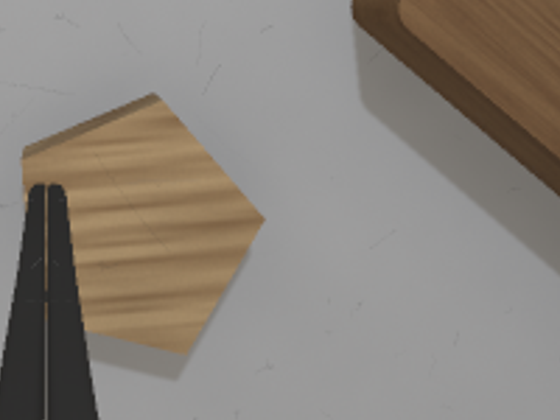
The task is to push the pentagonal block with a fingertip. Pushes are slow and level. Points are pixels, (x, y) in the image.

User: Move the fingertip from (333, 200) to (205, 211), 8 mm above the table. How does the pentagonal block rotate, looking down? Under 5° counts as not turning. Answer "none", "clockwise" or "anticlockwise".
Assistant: none

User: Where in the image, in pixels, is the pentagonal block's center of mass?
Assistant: (130, 220)

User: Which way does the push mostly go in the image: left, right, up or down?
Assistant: left
